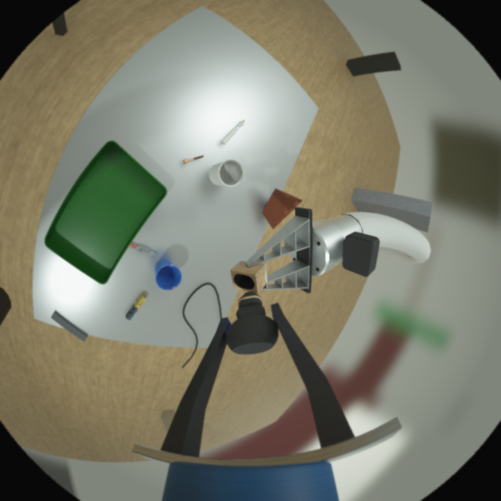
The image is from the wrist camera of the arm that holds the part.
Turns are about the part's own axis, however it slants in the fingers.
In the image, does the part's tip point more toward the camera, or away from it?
Away
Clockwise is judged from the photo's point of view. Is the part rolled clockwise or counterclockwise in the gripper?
Clockwise
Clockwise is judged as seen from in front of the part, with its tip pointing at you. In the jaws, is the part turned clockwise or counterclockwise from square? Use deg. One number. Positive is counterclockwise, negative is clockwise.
8
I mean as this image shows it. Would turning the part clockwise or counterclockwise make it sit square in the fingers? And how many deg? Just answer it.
Counterclockwise, 8°
